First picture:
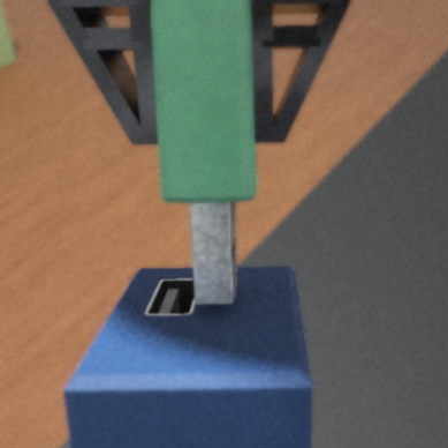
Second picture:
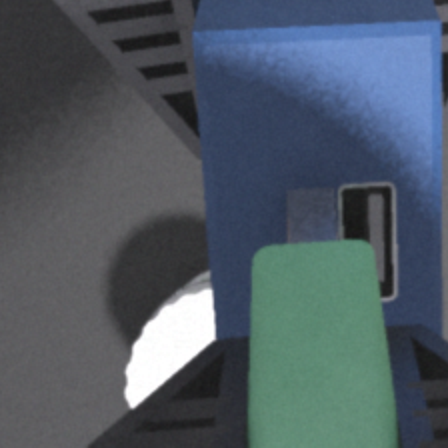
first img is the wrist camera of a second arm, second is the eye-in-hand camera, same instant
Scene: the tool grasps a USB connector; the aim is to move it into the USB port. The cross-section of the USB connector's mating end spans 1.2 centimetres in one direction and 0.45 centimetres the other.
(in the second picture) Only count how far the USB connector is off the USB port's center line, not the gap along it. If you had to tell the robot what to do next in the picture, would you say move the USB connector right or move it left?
I'd say move it right.
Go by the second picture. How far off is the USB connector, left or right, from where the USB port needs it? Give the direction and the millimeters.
5.4 mm left
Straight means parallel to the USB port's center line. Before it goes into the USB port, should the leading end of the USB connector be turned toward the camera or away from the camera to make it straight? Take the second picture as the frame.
away
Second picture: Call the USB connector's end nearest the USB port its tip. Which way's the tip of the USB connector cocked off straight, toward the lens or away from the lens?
Toward
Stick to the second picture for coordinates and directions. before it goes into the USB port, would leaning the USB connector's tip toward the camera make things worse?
yes
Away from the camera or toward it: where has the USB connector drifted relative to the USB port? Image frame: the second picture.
Toward it
